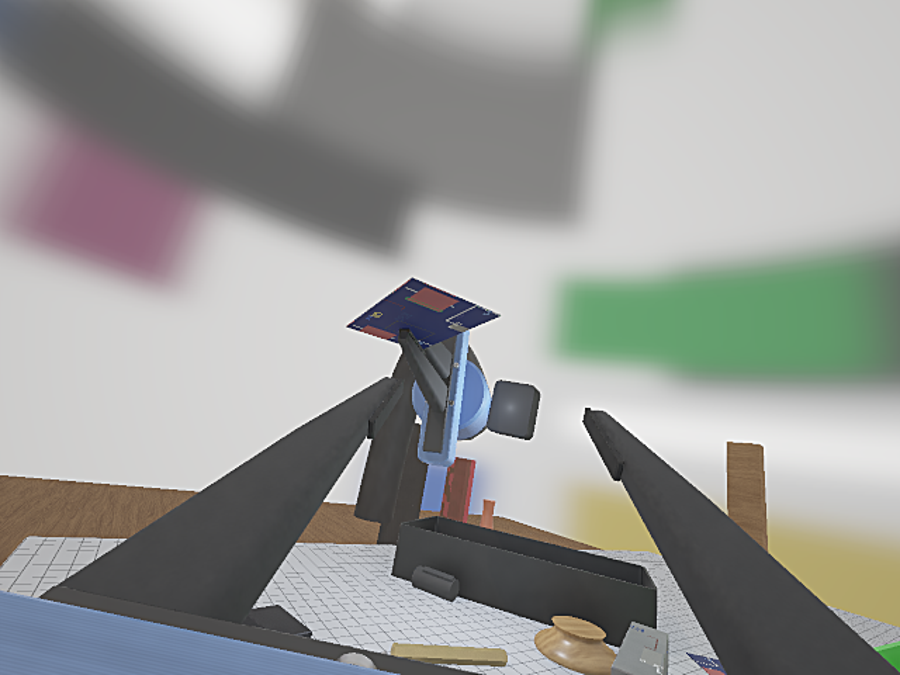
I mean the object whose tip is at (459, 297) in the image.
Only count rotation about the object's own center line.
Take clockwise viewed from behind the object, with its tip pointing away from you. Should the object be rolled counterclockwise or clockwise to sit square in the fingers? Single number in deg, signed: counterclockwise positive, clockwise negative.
0.7
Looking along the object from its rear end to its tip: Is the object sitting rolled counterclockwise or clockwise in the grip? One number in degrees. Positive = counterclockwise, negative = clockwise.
-0.7
